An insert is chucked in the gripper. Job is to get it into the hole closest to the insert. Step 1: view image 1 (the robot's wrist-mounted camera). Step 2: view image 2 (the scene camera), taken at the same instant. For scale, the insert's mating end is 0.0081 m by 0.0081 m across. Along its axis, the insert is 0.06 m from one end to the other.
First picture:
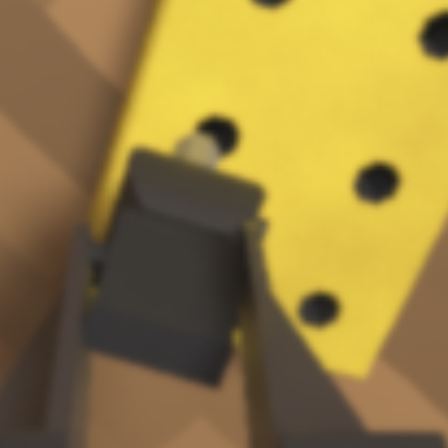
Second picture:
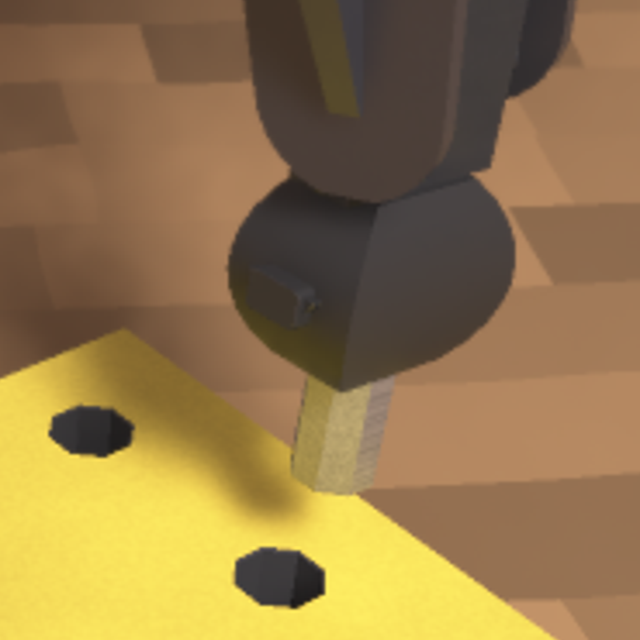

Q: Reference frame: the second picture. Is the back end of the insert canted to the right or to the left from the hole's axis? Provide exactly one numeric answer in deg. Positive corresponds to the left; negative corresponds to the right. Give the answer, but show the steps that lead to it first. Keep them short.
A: Tip at (330, 474)
20 mm back along its center line: (366, 296)
If it were straight, that would be at (356, 307)
The difference has a component of 8.0 px to the right
At about 10.71 px/mm, that's 8.0 / 10.71 = 0.7 mm
Its back end leans asin(0.7 / 20) = 2° that way, so its tip points to the left
Final answer: -2
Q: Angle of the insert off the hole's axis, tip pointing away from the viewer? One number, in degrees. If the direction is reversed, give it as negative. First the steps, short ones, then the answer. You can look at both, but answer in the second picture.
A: If it were straight, the insert would be seen about 53° from end-on
It's seen about 60° from end-on
Its back end leans 60 - 53 = 7° away from the viewer, so its tip points toward the viewer
Final answer: -7
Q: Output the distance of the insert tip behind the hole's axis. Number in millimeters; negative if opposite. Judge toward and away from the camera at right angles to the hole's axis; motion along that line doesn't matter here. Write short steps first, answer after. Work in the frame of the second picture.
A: The second picture: tip at (330, 474), hole at (279, 577)
The first picture: tip at (195, 154), hole at (216, 137)
Let g be the gap along the axis, d the offset away from the second picture's camera, and s the offset to the right in the second picture
s ≈ 3.5 mm
In the second picture it looks 10.9 mm out along the axis: 0.77 g + 0.64 d - 0.01 s = 10.9
In the first picture it looks -4.0 mm across the axis (right is positive): -0.96 d - 0.27 s = -4.0
Solving: g = 11.6 mm, d = 3.2 mm
Final answer: 3.2
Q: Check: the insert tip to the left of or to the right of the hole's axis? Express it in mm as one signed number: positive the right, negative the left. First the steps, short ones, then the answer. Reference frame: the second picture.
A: Tip at (330, 474), hole at (279, 577)
Gap along the axis ≈ 11.6 mm
Pushed straight in, it lands at (316, 562)
Its miss has a component of 34.8 px to the right
Scale that way ≈ 9.87 px/mm
Offset = 34.8 / 9.87 = 3.5 mm
Final answer: 3.5
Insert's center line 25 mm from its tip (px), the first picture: (182, 221)
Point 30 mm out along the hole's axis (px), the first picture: (226, 211)
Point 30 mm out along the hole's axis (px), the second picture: (314, 334)
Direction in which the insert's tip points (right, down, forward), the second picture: [-0.10, 0.85, 0.51]
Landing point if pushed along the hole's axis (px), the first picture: (193, 128)
